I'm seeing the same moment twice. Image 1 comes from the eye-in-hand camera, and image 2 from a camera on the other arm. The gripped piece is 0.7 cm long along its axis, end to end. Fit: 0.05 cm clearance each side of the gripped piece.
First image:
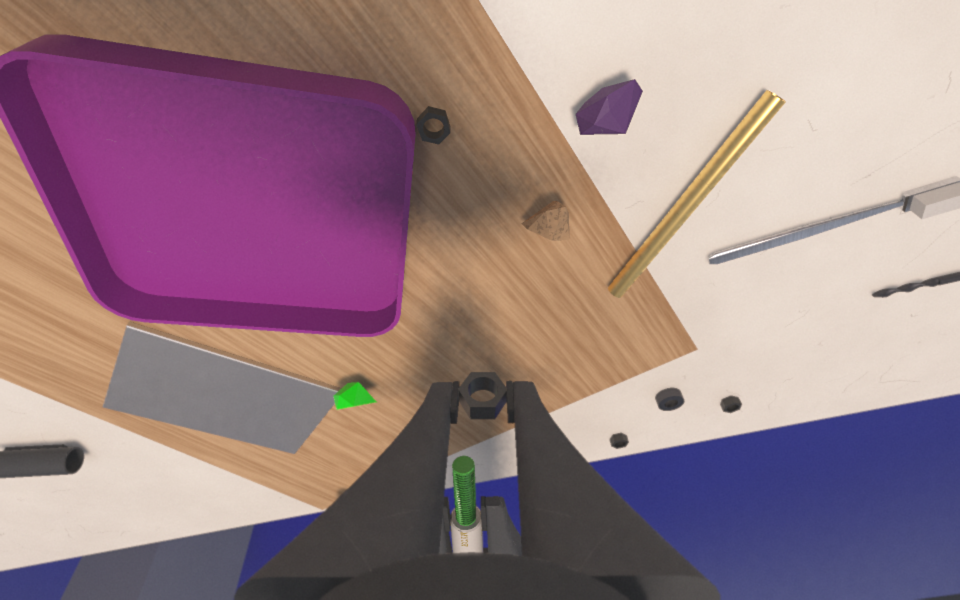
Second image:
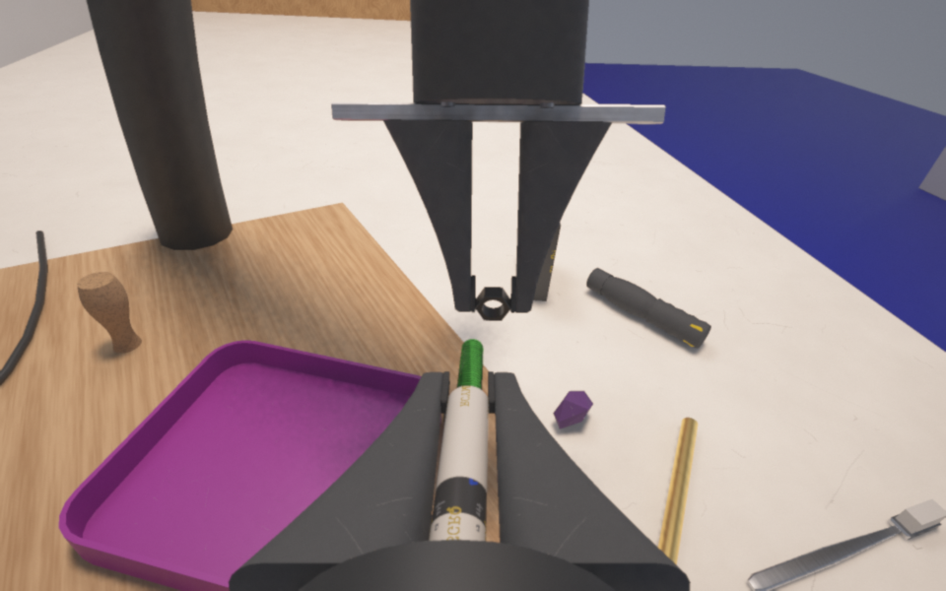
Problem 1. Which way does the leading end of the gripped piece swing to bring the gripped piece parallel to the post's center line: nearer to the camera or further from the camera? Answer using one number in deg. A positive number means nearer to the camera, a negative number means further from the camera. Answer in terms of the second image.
11

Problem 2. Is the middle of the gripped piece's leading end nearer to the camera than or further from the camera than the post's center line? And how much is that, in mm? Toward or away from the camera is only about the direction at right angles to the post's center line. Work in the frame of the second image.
nearer, 0.3 mm

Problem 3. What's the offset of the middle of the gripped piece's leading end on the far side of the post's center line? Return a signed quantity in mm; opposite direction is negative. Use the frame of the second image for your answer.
-0.3

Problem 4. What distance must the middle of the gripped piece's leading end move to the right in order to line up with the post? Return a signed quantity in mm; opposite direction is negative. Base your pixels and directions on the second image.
-7.1

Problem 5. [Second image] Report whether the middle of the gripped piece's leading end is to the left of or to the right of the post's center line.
right
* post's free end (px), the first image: (463, 464)
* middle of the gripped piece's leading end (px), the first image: (482, 402)
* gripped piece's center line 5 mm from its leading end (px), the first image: (482, 392)
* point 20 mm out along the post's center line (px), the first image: (461, 422)
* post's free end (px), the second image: (472, 347)
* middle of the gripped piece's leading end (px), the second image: (493, 309)
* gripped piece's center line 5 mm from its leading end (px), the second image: (493, 301)
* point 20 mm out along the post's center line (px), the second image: (474, 320)
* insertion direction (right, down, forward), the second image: [-0.03, 0.43, -0.90]
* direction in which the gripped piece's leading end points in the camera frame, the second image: [-0.04, 0.59, -0.80]
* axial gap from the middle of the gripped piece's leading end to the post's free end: 29.2 mm
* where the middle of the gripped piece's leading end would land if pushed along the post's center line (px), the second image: (492, 347)
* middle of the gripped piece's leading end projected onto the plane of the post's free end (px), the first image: (484, 464)

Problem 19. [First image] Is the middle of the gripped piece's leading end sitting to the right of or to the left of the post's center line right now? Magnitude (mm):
right, 7.1 mm

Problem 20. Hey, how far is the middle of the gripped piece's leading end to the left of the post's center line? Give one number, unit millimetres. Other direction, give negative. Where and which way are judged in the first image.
-7.1

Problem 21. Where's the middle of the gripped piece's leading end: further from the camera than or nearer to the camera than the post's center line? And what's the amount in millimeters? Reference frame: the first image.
nearer, 0.5 mm
